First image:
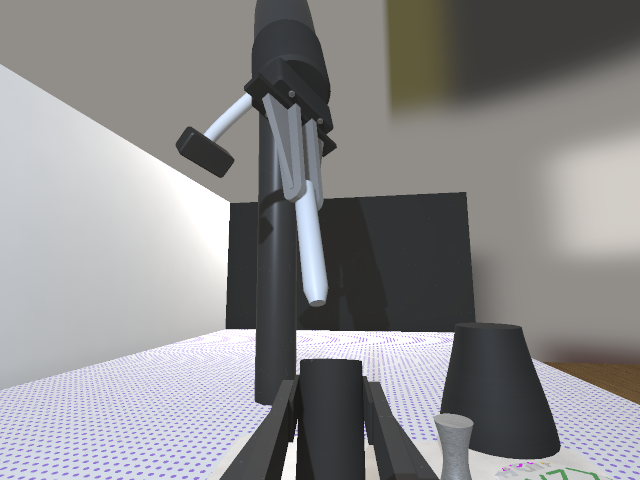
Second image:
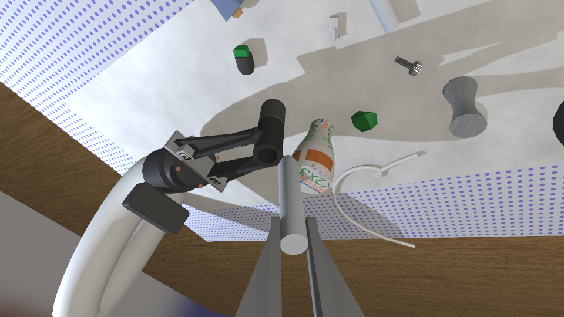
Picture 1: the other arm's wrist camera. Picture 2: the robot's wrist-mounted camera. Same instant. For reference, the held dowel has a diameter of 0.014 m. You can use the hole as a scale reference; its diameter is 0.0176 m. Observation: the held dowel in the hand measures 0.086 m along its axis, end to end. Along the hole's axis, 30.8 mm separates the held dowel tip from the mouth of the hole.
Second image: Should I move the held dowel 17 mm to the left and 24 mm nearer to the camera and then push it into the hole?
Not yet. That move goes the wrong way. Swing the held dowel's rear end 2.5 degrees to the left and 12.9 degrees further from the camera, pivoting on its leading end. Shift the held dowel 17 mm to the left and 24 mm further from the camera. Then slide it straight in.
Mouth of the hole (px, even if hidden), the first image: (331, 360)
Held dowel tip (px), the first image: (317, 303)
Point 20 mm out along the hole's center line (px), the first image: (331, 313)
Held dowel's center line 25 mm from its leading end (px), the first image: (312, 263)
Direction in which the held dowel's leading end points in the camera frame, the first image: [0.12, 0.83, -0.55]
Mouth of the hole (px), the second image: (267, 155)
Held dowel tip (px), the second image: (287, 160)
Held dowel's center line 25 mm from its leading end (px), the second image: (289, 178)
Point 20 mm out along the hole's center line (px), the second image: (265, 171)
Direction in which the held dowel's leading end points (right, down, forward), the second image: [-0.02, -0.48, 0.88]
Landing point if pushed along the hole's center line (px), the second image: (289, 135)
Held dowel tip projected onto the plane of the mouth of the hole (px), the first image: (316, 363)
